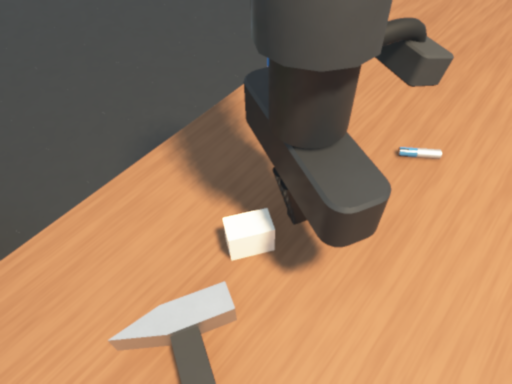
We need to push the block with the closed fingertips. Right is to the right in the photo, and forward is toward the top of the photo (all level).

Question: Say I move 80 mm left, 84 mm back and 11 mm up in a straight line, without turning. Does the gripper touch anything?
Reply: Yes.
